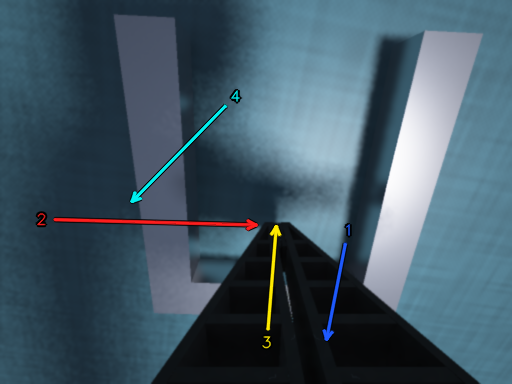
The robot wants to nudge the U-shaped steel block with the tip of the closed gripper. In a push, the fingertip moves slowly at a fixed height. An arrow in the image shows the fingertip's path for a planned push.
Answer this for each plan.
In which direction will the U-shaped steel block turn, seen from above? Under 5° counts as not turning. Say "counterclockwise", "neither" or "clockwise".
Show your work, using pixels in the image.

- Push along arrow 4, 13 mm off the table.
Center of mass: (280, 219)
Path: (225, 106) to (132, 201)
Looking along the push, its line passes 52 mm right of the center of mass.
Pushing on the right turns it counterclockwise.
Answer: counterclockwise
